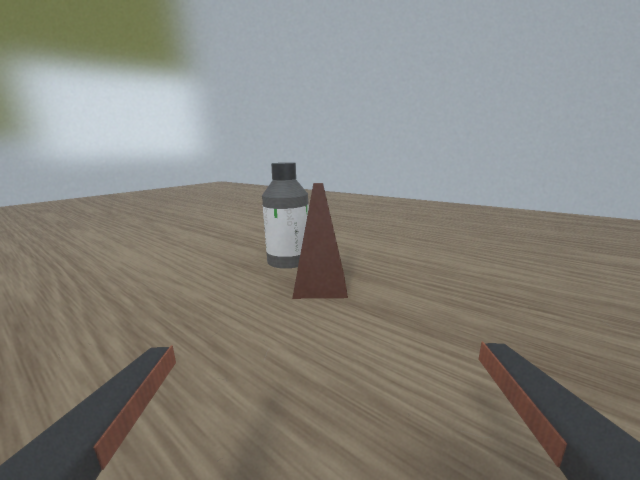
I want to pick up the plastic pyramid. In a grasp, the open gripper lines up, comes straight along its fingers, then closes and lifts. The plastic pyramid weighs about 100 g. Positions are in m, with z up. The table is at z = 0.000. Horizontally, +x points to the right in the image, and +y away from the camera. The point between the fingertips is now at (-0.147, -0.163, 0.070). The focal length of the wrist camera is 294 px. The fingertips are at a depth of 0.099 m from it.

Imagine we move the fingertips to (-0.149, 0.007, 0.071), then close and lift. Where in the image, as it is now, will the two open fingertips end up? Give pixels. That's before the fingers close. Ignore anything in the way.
(262, 224) and (378, 222)

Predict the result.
The fingers miss it, and close on air.

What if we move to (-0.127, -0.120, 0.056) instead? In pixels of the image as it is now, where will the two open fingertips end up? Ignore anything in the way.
(261, 317) and (471, 314)

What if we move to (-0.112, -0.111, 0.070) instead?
(292, 283) and (496, 280)
